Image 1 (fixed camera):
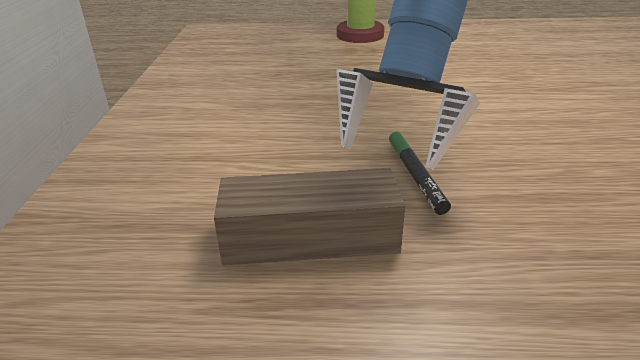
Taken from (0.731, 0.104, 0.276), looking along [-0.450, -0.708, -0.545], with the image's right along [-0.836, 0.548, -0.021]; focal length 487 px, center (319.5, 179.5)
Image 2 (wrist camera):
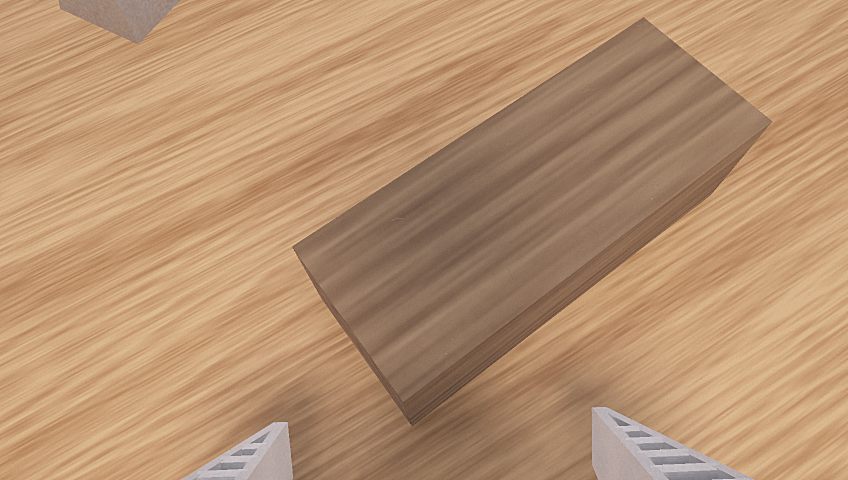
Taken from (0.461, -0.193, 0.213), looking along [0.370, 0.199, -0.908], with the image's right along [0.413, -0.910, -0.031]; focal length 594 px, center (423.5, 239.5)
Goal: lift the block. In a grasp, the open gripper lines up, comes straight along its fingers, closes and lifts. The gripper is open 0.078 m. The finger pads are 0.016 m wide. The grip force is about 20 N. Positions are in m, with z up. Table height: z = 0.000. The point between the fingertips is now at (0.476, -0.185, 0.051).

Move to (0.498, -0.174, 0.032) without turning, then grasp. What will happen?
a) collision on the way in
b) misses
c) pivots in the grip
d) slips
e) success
d

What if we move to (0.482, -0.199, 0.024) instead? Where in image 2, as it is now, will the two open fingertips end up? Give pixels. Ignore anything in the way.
(360, 457) and (621, 445)

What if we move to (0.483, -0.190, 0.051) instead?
(321, 429) and (619, 415)

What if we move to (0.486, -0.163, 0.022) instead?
(265, 397) and (511, 386)

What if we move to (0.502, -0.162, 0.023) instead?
(289, 348) and (528, 336)

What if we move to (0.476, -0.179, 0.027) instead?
(290, 448) and (552, 436)
